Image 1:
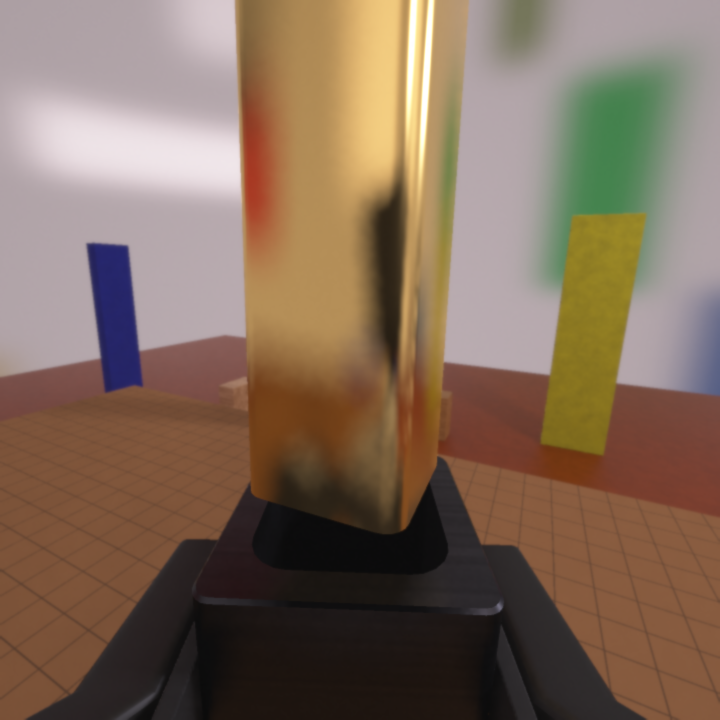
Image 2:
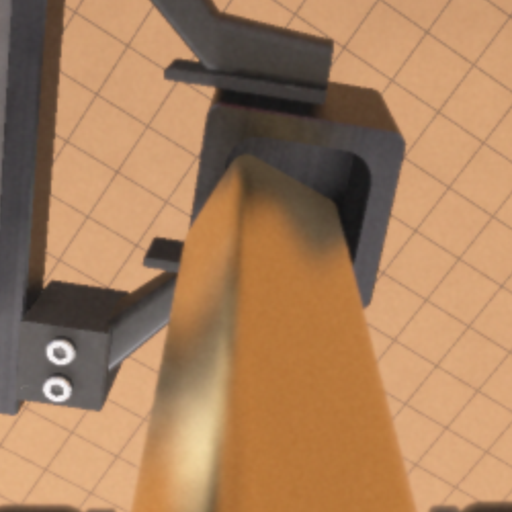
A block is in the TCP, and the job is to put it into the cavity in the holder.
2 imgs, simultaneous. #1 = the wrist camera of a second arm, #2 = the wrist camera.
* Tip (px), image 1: (350, 473)
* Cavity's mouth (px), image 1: (352, 505)
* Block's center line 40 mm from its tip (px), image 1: (358, 128)
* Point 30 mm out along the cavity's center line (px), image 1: (357, 297)
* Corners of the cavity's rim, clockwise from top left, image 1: (285, 460), (424, 465), (457, 576), (239, 568)
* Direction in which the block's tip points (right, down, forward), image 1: [-0.02, 0.98, 0.19]
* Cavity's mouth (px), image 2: (292, 212)
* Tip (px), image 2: (261, 226)
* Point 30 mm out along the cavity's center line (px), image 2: (295, 300)
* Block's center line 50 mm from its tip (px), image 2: (266, 435)
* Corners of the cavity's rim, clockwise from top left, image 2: (231, 131), (377, 155), (349, 287), (209, 266)
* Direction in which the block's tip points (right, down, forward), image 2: [-0.06, -0.27, 0.96]
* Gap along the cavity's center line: 8.2 mm
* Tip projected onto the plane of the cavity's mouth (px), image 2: (262, 206)
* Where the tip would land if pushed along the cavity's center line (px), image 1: (349, 529)
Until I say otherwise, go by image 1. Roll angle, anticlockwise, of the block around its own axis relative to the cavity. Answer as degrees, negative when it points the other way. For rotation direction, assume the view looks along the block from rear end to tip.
-22
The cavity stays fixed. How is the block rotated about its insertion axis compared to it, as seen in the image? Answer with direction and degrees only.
clockwise 22 degrees
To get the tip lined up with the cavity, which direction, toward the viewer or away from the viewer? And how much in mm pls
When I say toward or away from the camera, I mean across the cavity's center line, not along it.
Away, 5.1 mm
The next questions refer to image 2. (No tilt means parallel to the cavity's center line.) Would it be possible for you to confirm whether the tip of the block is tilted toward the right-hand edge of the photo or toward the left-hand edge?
It is tilted toward the left-hand edge.
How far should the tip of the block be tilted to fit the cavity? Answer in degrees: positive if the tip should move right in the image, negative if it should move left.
+2°
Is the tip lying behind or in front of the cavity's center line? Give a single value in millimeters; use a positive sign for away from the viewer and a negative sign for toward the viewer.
-1.0
